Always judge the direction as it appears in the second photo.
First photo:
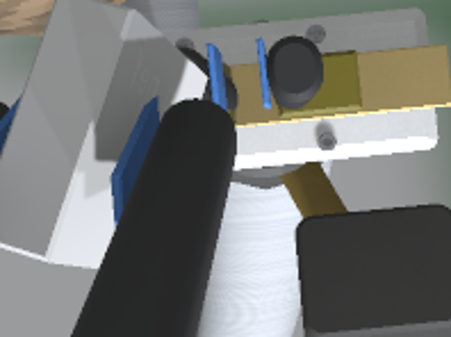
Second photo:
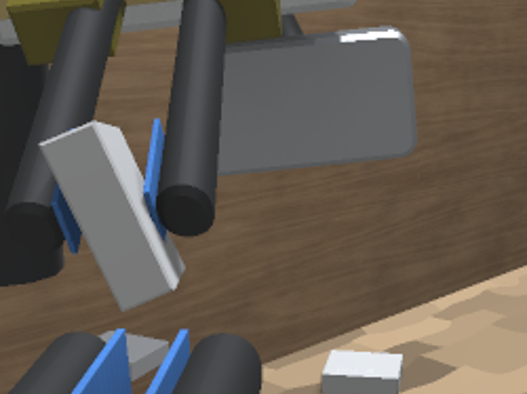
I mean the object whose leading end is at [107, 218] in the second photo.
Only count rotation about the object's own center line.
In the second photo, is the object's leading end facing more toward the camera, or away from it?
Toward
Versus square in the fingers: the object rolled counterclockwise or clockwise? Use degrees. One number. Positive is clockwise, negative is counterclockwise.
-16
